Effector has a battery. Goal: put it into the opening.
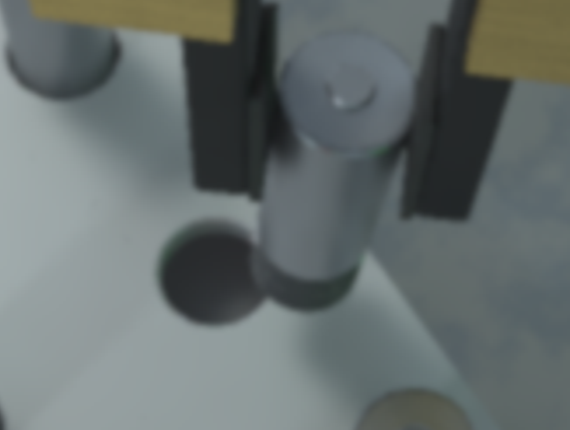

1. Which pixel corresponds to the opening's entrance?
(216, 271)

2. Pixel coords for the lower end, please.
(305, 261)

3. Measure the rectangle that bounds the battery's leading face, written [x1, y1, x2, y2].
[250, 211, 359, 313]

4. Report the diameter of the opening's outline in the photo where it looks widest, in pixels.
115 px

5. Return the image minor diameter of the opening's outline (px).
104 px

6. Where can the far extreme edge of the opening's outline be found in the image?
(218, 220)

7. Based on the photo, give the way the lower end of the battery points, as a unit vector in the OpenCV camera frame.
[-0.18, 0.38, 0.91]

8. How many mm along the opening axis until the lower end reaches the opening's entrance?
11.7 mm

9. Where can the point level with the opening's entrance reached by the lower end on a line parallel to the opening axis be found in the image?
(302, 293)

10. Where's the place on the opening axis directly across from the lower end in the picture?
(214, 238)

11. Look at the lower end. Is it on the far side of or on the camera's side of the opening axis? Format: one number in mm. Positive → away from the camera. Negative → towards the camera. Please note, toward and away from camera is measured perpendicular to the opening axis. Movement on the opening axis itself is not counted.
-3.2

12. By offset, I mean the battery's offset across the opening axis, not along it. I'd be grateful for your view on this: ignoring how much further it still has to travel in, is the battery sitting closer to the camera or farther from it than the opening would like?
closer

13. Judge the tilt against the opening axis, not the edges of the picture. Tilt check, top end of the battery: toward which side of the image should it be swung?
Left

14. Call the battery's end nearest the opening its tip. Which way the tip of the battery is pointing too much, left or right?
It points too much to the left.

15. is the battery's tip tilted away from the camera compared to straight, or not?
yes
